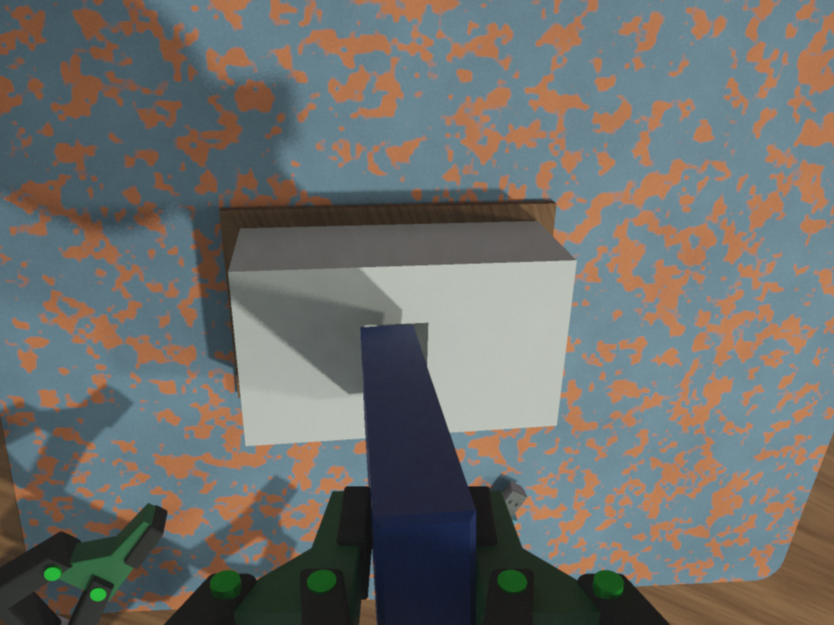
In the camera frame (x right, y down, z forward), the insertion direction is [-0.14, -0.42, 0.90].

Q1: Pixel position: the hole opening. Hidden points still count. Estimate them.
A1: (396, 372)

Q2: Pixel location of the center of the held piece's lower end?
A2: (388, 372)

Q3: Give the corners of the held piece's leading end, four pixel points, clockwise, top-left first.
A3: (364, 329), (409, 327), (411, 413), (367, 415)

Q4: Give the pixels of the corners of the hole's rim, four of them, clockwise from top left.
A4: (364, 325), (428, 322), (425, 416), (365, 419)

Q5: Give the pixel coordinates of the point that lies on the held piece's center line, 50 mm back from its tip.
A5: (399, 440)

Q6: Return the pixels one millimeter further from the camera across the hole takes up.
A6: 2.6

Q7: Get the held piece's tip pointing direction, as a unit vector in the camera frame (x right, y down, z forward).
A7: [-0.10, -0.25, 0.96]

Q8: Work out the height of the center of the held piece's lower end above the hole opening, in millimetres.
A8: 9 mm

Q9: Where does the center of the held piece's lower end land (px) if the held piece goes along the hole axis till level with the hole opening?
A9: (385, 359)

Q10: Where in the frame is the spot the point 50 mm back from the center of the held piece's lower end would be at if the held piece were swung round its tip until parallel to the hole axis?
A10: (409, 471)

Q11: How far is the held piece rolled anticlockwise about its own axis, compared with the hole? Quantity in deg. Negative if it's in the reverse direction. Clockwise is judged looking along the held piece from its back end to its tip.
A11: 1

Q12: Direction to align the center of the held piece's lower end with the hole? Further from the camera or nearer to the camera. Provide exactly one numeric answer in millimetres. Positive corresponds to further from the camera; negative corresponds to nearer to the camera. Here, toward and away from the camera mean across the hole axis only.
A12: 6

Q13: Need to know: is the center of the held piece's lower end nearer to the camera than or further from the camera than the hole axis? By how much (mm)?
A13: Nearer, 6 mm

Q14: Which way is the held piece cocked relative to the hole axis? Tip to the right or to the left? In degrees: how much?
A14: Right, 1°

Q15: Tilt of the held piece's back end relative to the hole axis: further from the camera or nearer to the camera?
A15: Nearer
